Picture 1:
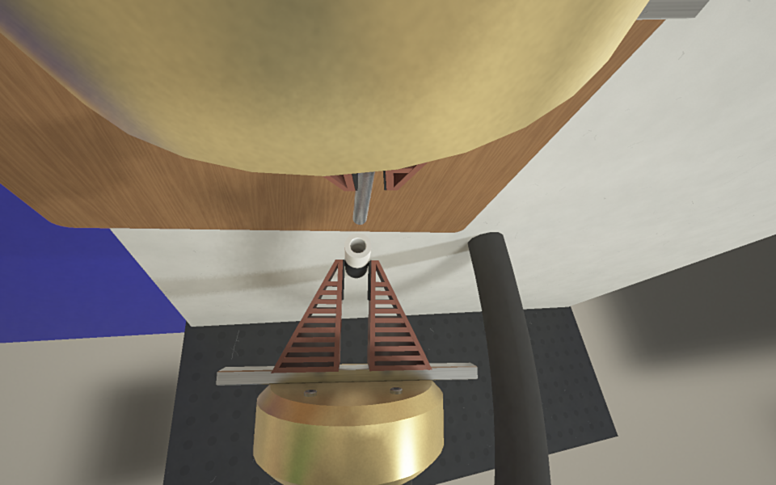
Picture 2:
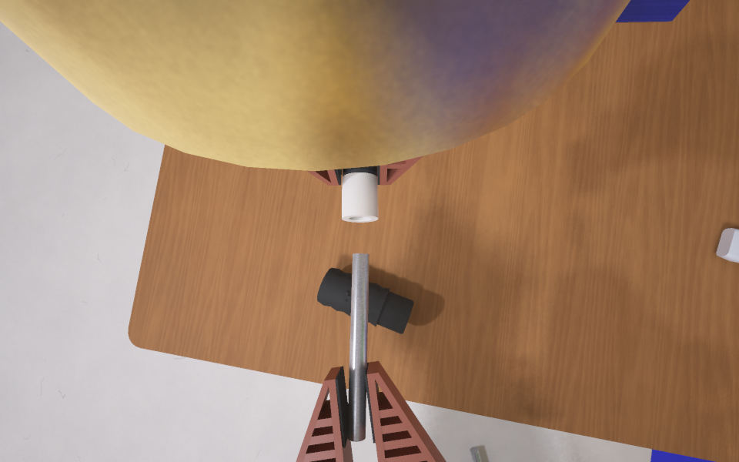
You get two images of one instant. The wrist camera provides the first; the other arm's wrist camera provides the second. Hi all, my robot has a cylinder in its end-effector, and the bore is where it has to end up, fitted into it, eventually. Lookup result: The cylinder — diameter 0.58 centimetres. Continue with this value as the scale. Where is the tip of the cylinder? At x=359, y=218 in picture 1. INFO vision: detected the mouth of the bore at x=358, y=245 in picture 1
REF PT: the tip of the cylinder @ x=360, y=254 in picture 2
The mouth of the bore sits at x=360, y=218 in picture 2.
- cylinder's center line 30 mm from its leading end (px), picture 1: x=364, y=180
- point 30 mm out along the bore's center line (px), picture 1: x=360, y=215
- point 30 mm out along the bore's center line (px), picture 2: x=359, y=313
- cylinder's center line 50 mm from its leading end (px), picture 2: x=357, y=410
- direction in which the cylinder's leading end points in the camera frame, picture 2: [0.02, -0.98, 0.18]
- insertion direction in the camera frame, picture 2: [-0.01, -0.99, 0.17]
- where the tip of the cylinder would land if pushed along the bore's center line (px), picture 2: x=360, y=223
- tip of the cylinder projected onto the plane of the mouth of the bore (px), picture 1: x=358, y=228
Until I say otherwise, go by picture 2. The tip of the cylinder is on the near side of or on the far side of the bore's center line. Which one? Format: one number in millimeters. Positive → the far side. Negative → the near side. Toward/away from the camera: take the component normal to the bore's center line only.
+8.1
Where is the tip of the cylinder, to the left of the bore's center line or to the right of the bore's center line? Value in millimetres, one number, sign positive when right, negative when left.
+0.3
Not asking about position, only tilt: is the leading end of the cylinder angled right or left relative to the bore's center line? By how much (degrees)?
right, 1°
